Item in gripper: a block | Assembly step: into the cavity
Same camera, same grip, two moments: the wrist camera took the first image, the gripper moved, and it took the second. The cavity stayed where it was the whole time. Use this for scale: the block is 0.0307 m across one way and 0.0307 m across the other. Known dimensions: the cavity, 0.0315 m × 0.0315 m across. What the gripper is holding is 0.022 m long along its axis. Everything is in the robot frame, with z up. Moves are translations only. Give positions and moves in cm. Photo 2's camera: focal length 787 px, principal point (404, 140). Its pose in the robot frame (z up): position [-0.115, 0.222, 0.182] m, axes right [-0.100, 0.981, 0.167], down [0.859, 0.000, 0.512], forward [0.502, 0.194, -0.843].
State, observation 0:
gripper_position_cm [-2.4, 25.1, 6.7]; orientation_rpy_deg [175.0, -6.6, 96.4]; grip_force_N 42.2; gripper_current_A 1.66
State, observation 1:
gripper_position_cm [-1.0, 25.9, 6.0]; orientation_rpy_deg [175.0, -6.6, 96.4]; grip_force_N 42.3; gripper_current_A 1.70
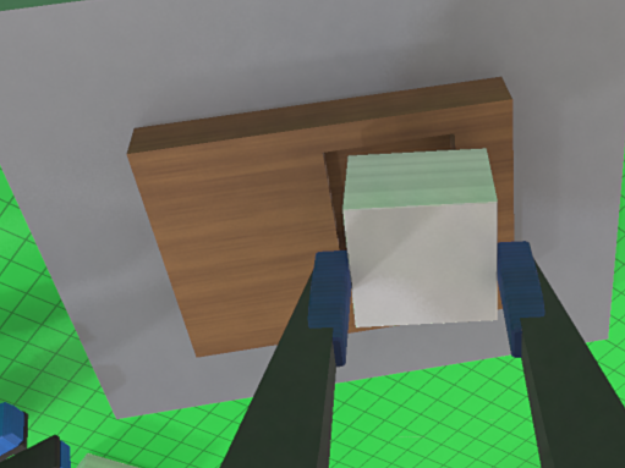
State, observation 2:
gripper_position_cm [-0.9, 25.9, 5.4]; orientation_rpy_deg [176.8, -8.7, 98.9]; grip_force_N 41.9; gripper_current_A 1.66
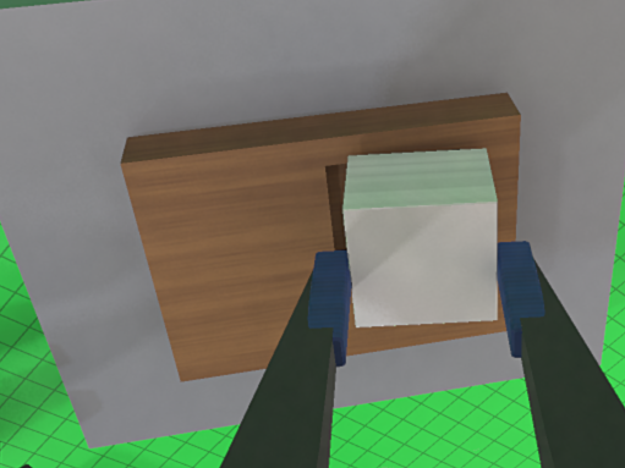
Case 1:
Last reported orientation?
[176.8, -8.7, 98.9]
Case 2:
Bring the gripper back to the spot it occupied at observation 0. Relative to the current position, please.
[-1.5, -0.8, 1.3]
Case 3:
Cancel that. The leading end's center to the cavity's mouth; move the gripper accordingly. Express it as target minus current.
[0.5, -0.4, -0.5]
